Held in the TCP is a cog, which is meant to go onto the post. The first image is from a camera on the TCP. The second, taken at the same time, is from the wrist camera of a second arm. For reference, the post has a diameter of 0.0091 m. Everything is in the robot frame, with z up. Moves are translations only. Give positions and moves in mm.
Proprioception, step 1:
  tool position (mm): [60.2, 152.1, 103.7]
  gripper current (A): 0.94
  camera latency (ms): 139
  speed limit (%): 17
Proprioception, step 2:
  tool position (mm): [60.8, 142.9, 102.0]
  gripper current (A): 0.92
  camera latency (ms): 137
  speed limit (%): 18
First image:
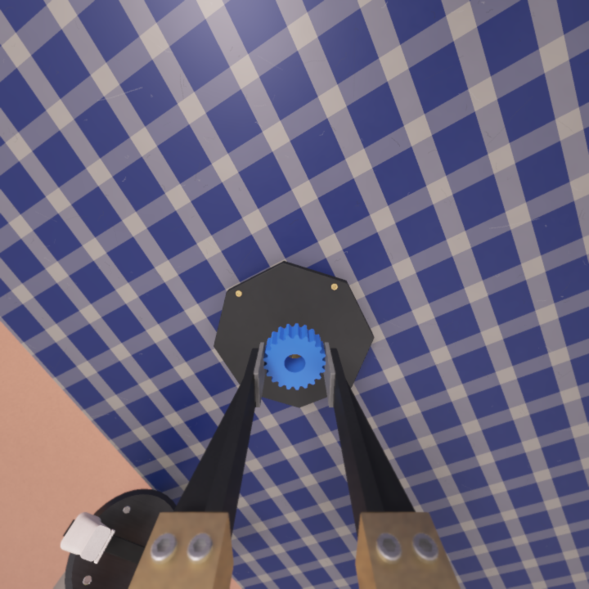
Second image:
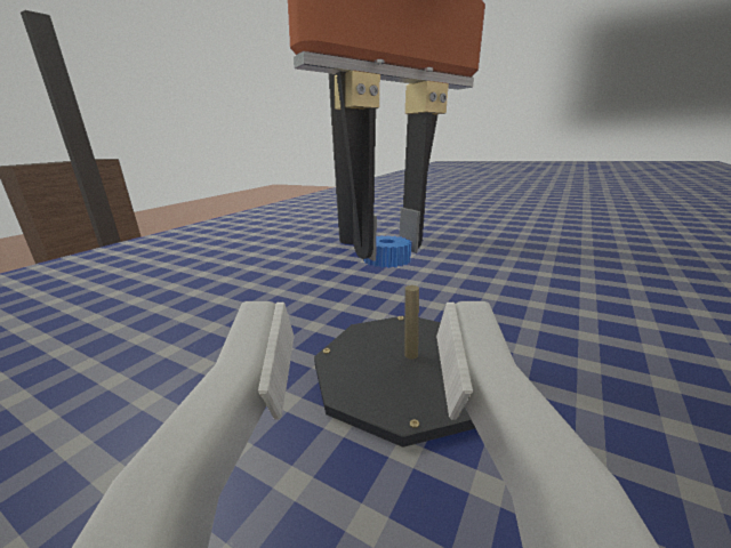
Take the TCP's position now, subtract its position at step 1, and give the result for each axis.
[0.6, -9.2, -1.7]
